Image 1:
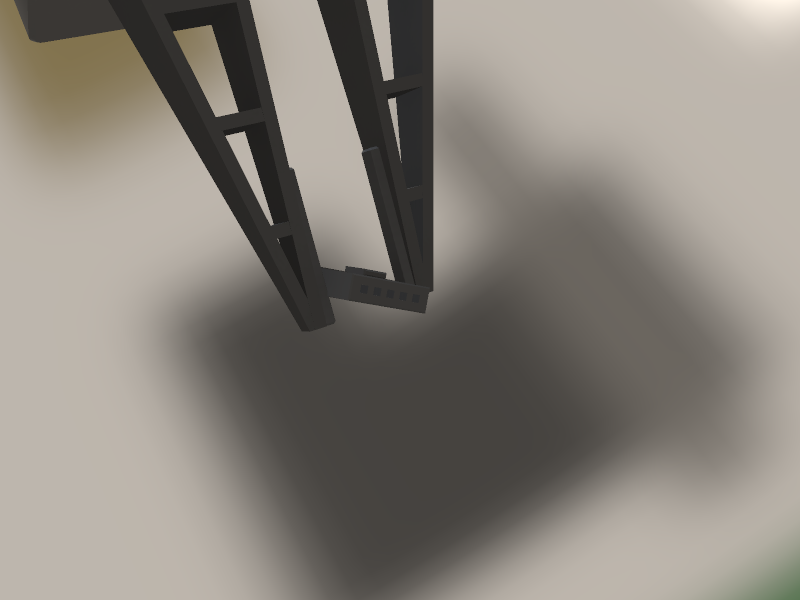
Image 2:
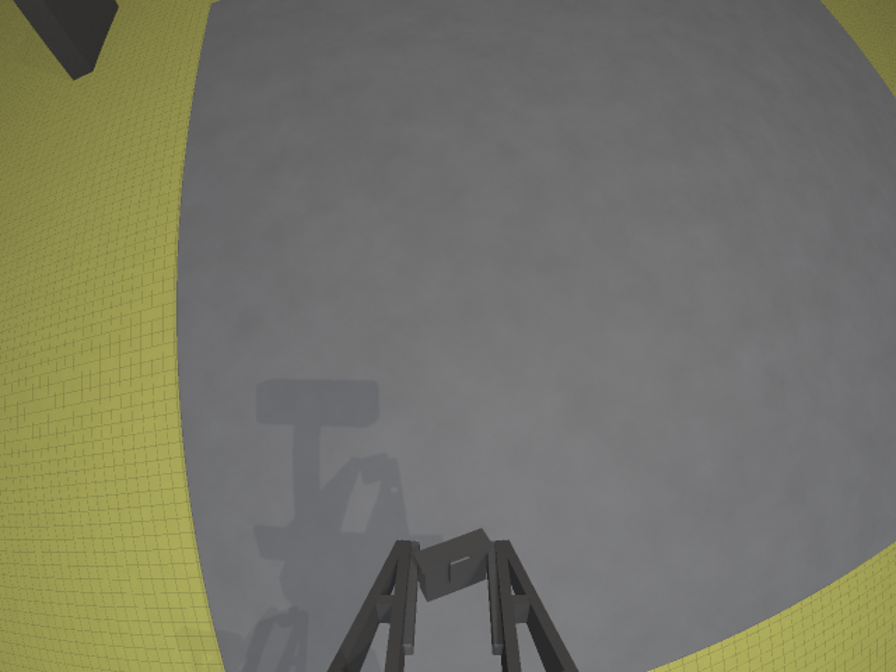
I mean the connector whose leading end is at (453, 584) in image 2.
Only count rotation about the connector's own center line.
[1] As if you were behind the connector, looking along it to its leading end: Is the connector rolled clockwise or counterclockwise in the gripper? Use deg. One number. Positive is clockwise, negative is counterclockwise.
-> -25

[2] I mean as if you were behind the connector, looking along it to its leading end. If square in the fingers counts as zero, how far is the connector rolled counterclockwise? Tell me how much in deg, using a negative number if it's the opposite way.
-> 25

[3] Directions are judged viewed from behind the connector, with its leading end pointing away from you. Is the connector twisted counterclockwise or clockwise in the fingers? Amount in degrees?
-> 25 degrees counterclockwise
